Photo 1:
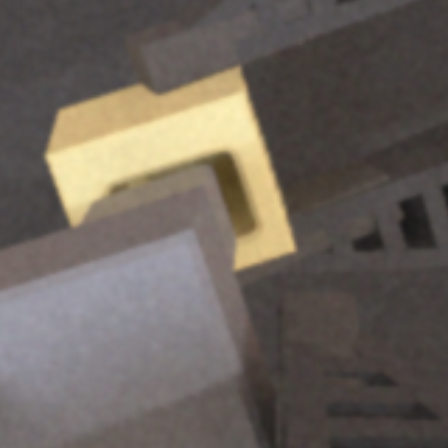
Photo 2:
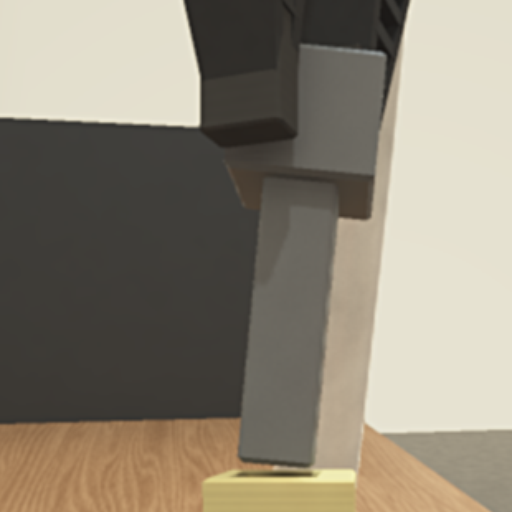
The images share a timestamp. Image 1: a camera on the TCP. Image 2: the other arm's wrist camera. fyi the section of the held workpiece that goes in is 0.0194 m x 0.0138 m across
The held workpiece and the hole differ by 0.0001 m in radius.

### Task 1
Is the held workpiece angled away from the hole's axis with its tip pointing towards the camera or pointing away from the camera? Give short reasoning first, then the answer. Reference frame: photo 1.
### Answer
If it were straight, the held workpiece would be seen about 18° from end-on
It's seen about 14° from end-on
Its back end leans 18 - 14 = 4° towards the camera, so its tip points away from the camera
Answer: away
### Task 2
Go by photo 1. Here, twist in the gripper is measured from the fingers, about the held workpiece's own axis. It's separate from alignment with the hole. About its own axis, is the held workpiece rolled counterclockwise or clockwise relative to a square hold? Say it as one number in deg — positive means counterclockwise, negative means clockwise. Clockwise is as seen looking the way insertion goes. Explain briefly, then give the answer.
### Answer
Across its tip, its midline runs from x=110, y=240 to x=218, y=205
Square in the fingers, that would run from x=106, y=222 to x=221, y=224
So it's rolled about 20° counterclockwise
Answer: 20
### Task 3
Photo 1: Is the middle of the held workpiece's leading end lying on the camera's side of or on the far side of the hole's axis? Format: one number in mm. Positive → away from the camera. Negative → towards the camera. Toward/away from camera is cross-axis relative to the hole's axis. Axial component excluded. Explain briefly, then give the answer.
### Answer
Photo 1: tip at x=164, y=223, hole at x=183, y=211
Photo 2: tip at x=277, y=465, hole at x=277, y=474
Let g be the gap along the axis, d the offset away from photo 1's camera, and s the offset to the right in photo 1
s ≈ -2.9 mm
In photo 1 it looks 1.6 mm out along the axis: 0.3 g + 0.95 d + 0.02 s = 1.6
In photo 2 it looks 1.7 mm out along the axis: 1.0 g + 0.02 d - 0.05 s = 1.7
Solving: g = 1.5 mm, d = 1.3 mm
Answer: 1.3
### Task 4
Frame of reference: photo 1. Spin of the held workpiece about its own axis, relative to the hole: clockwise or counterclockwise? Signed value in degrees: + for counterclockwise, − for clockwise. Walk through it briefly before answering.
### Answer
Across its tip, its midline runs from x=110, y=240 to x=218, y=205
Matched to the hole, that would run from x=110, y=240 to x=218, y=206
So it's rolled about 1° counterclockwise
Answer: 1
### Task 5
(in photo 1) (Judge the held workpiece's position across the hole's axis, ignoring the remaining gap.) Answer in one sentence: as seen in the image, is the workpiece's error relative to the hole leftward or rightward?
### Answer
Its error is leftward.
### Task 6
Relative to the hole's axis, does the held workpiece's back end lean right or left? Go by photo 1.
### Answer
left
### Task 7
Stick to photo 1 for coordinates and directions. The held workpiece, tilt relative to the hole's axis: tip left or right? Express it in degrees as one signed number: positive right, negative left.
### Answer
4
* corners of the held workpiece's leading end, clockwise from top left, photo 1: x=97, y=205, x=205, y=169, x=230, y=241, x=123, y=275
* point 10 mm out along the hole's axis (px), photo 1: x=184, y=232
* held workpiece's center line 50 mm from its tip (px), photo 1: x=133, y=320
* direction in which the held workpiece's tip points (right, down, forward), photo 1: [0.00, -0.19, 0.98]
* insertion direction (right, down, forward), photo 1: [-0.07, -0.27, 0.96]
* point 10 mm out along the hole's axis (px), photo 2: x=277, y=421
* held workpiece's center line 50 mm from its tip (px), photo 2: x=301, y=209
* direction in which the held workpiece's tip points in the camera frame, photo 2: [-0.09, 1.00, 0.00]
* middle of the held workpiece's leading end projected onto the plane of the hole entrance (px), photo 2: x=277, y=473
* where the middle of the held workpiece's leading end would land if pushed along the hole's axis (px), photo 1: x=164, y=220
